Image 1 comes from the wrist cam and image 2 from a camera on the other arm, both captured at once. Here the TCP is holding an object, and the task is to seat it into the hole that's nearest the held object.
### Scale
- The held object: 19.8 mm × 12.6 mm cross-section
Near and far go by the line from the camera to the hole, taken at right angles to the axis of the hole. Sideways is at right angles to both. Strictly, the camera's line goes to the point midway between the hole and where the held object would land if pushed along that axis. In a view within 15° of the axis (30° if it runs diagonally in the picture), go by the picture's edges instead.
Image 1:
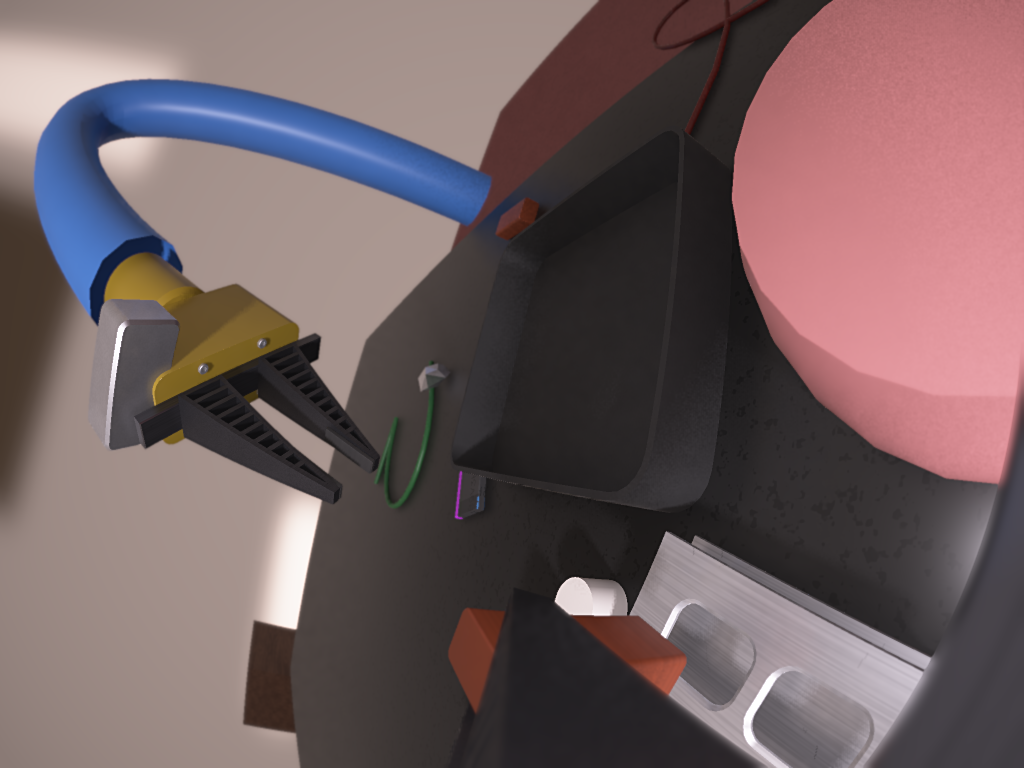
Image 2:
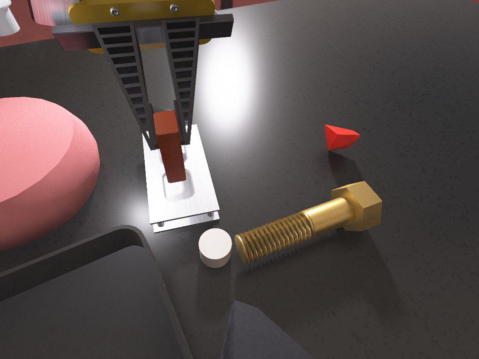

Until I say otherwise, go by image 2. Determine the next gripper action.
It's lined up and straight, so guide it straight in.

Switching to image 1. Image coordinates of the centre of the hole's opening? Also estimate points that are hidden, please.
x=702, y=654

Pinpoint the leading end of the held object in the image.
x=649, y=656

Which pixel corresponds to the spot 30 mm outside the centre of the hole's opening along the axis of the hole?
x=613, y=664

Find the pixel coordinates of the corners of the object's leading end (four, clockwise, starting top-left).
x=635, y=612, x=690, y=657, x=664, y=703, x=614, y=654

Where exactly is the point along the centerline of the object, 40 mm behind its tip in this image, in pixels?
x=490, y=662

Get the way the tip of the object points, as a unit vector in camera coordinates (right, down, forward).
[0.86, 0.30, 0.41]

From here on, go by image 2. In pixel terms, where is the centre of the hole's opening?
x=178, y=184

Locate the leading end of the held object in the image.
x=175, y=171

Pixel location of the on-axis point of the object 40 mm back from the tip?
x=166, y=126

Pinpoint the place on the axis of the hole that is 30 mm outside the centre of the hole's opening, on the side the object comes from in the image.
x=172, y=157

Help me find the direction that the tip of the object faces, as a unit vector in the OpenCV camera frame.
[-0.03, 0.61, 0.79]

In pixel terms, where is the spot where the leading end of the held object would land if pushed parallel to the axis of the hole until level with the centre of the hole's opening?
x=178, y=186

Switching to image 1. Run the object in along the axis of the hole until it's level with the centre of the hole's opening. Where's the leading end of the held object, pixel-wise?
x=697, y=650

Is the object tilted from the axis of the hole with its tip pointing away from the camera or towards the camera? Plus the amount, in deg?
0.0°
